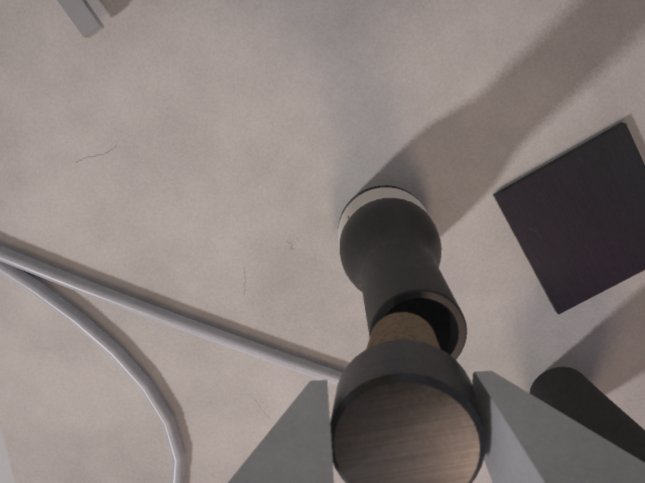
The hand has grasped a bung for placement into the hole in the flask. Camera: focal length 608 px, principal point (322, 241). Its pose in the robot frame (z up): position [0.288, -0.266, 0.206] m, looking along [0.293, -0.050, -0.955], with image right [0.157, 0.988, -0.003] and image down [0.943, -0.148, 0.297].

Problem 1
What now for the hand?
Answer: Swing the bung's rear end 5° right and 4° away from the camera, pivoting on its tip. Move the bung 3.7 mm right and 2.8 mm away from the camera. Then slide it straight in.
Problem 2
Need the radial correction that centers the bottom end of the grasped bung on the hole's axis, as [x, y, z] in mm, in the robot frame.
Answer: [2.2, 4.1, 0.0]
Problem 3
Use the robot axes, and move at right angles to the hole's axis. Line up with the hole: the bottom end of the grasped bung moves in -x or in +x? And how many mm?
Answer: +x, 2.2 mm
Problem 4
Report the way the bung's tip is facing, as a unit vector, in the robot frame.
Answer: [0.06, 0.10, -0.99]
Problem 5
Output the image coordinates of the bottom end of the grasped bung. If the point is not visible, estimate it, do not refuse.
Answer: (402, 343)
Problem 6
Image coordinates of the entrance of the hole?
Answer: (418, 335)
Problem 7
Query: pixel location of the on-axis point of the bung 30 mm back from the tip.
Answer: (404, 419)
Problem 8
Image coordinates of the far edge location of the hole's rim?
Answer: (428, 369)
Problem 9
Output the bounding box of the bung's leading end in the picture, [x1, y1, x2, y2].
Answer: [369, 312, 436, 373]
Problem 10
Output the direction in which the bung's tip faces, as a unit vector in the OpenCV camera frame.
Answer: [0.11, -0.26, 0.96]
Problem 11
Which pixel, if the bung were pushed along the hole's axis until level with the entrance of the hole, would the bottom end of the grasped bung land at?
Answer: (398, 328)
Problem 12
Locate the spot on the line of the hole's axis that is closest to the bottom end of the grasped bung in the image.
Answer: (423, 349)
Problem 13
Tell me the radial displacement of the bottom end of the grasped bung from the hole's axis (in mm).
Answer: 4.7 mm
